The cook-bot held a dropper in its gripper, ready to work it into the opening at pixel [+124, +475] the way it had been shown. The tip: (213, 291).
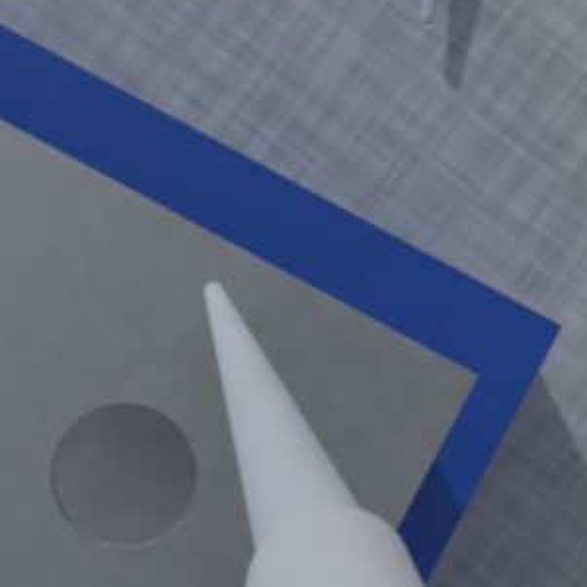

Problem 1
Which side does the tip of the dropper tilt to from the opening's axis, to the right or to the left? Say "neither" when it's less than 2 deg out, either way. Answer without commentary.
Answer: left
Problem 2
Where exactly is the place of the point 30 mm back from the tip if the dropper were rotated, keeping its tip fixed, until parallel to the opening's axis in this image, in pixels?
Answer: (198, 282)
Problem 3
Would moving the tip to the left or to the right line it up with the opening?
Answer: left
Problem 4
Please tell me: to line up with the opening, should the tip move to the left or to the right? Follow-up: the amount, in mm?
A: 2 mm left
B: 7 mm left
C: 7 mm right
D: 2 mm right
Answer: B
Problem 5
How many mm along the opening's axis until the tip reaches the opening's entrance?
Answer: Can't tell exactly from nearly end-on: about 0 to 14 mm. A side view would settle it.
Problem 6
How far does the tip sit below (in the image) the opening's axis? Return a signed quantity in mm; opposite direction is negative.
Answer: -14
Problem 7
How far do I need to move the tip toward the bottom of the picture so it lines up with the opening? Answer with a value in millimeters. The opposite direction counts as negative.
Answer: +14
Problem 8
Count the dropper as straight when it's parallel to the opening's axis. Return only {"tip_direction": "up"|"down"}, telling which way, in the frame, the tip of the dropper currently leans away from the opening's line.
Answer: {"tip_direction": "up"}
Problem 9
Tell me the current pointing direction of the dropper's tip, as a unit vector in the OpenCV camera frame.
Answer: [-0.22, -0.37, 0.90]
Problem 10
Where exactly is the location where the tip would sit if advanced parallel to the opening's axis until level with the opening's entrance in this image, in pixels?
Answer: (216, 292)
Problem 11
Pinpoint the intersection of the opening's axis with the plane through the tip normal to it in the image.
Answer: (115, 484)
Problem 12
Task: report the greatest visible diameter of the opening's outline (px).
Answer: 147 px
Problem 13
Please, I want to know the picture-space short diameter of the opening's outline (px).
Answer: 145 px
